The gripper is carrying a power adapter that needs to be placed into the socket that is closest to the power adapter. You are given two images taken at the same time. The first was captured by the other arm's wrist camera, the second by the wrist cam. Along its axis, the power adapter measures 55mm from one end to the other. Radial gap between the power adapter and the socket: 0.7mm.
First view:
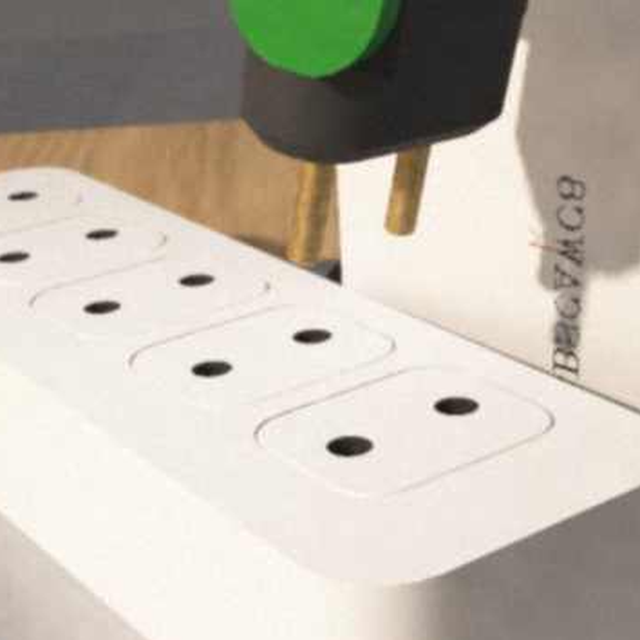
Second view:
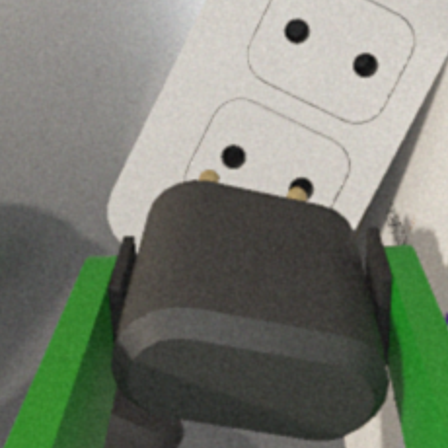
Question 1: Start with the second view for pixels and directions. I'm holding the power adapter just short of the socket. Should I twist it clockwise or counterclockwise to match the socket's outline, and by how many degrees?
Clockwise, 11 degrees.
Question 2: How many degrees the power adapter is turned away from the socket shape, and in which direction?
11° counterclockwise
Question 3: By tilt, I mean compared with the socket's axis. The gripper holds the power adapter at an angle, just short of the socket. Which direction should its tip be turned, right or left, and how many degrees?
Right, 3 degrees
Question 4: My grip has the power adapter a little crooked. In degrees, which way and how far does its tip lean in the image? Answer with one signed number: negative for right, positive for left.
3°
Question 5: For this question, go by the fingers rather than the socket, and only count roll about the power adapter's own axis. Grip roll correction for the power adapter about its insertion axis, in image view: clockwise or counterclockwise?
counterclockwise
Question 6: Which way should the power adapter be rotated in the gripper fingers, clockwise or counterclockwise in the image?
Counterclockwise
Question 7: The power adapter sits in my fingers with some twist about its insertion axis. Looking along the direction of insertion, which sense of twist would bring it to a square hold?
Counterclockwise
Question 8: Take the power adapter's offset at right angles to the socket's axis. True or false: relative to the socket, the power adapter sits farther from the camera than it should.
False
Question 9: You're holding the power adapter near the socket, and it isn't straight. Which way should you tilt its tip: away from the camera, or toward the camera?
away
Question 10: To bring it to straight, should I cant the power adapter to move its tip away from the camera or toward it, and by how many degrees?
Tip away from the camera, 12°
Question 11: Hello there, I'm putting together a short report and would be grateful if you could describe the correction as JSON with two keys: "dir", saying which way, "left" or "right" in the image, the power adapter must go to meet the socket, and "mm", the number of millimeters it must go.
{"dir": "right", "mm": 3}
